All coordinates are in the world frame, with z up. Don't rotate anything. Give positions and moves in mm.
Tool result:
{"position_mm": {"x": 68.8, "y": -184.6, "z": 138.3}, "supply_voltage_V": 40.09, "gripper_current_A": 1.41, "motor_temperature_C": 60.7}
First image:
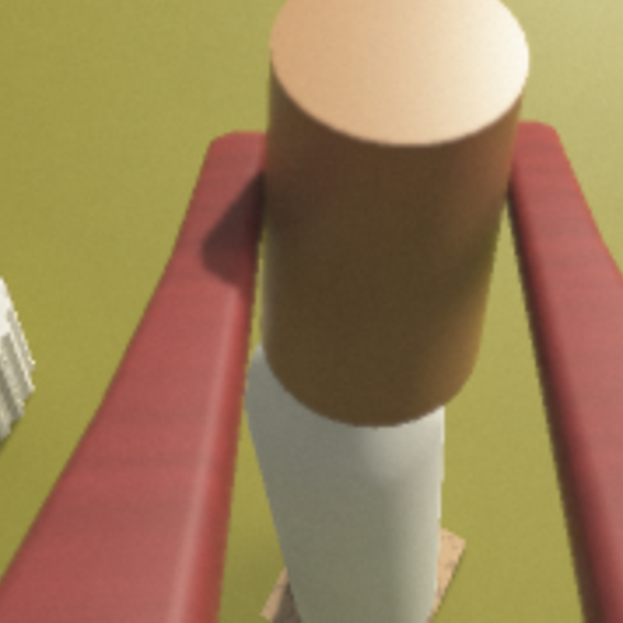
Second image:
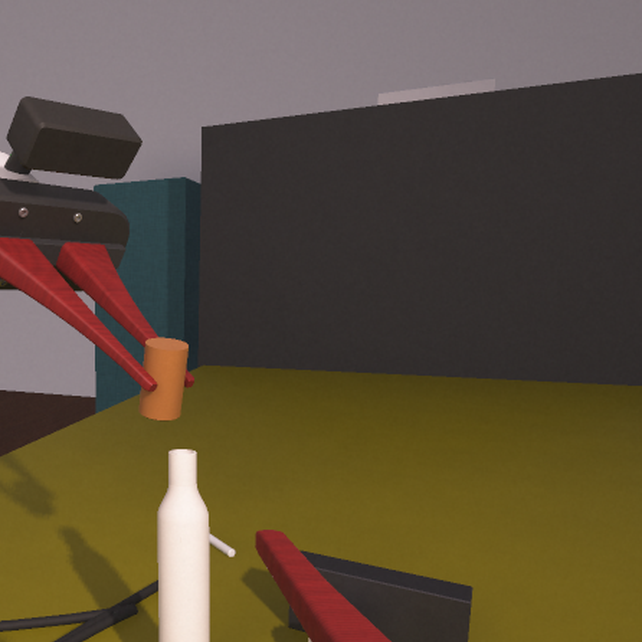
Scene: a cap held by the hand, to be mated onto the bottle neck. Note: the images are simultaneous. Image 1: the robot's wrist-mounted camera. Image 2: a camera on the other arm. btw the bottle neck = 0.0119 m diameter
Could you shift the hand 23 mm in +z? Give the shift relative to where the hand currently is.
{"x": 0.0, "y": 0.0, "z": 23.0}
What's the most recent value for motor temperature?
60.7 C
